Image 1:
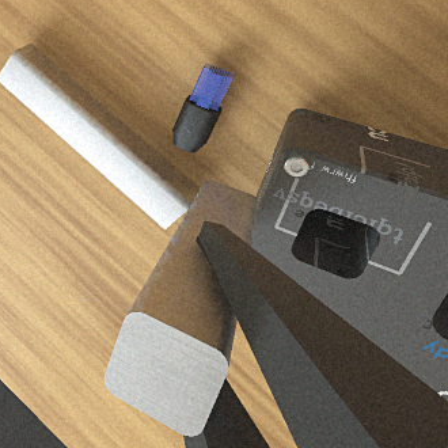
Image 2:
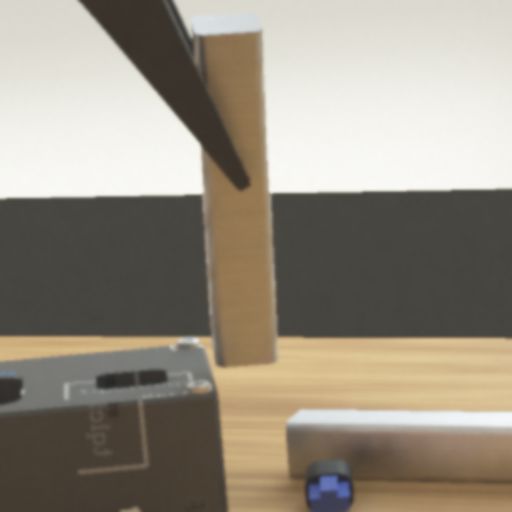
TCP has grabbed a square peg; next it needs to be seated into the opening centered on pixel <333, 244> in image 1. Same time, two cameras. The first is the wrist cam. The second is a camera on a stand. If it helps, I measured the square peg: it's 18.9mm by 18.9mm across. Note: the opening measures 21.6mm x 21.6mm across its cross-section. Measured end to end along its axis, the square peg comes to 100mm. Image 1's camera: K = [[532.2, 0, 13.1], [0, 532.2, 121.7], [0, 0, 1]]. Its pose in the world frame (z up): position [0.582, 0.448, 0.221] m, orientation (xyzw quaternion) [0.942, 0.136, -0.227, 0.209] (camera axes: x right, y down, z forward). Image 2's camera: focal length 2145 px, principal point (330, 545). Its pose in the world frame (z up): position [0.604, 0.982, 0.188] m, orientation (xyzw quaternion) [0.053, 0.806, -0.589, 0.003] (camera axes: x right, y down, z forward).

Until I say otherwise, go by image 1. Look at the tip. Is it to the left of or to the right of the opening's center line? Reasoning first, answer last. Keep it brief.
Tip at (223, 212), opening at (333, 244)
Gap along the axis ≈ 4.5 mm
Pushed straight in, it lands at (225, 206)
Its miss has a component of 113.1 px to the left
Scale that way ≈ 3.31 px/mm
Offset = 113.1 / 3.31 = 34.2 mm
=> left
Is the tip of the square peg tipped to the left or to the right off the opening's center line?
left
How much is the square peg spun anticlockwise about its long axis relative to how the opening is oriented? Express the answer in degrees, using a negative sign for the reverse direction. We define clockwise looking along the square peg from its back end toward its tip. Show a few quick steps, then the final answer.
Across its tip, its midline runs from (196, 201) to (251, 223)
Matched to the opening, that would run from (196, 201) to (251, 222)
So it's rolled about 1° clockwise
=> -1
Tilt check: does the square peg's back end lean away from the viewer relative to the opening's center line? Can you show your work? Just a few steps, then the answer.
Tip at (223, 212)
50 mm back along its center line: (202, 267)
If it were straight, that would be at (193, 298)
The difference has a component of 30.6 px toward the viewer
At about 3.09 px/mm, that's 30.6 / 3.09 = 9.9 mm
Its back end leans asin(9.9 / 50) = 11° that way, so its tip points away from the viewer
=> no
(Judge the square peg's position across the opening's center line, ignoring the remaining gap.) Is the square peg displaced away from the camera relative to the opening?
No
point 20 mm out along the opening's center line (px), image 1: (334, 278)
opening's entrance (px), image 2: (131, 379)
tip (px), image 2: (245, 353)
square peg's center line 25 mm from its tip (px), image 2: (240, 275)
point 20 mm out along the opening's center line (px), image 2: (125, 313)
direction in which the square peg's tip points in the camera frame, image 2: [0.03, 0.87, 0.49]
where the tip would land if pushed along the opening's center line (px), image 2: (246, 367)
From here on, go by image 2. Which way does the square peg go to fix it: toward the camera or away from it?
Toward the camera, 2.0 mm.
